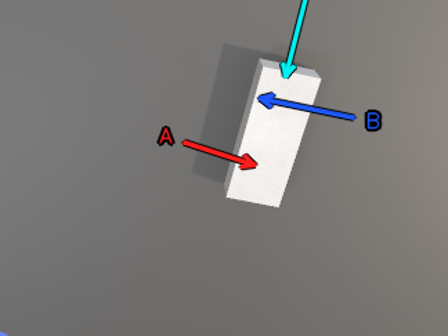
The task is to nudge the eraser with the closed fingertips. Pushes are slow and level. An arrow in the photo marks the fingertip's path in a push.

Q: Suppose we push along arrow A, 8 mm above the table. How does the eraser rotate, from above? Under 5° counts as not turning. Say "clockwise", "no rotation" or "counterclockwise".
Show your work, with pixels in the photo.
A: The push goes from (184, 142) to (254, 164).
In the photo, it goes mostly right.
The center of mass is at (269, 135).
The push's line passes below the center of mass.
Pushing right, below the center of mass, turns it counterclockwise.
Answer: counterclockwise
